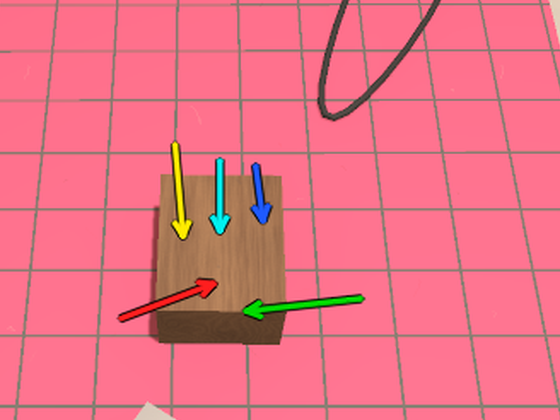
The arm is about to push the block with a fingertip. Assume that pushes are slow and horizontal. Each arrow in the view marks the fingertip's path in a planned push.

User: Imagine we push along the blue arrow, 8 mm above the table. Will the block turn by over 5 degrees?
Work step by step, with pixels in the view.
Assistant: The push goes from [255, 165] to [263, 220].
In the view, it goes mostly down.
The center of mass is at [220, 259]. Projected to the push's height, it's at [219, 268].
The push's line passes right of the center of mass.
Pushing down, right of the center of mass, turns it clockwise.
Answer: Yes.
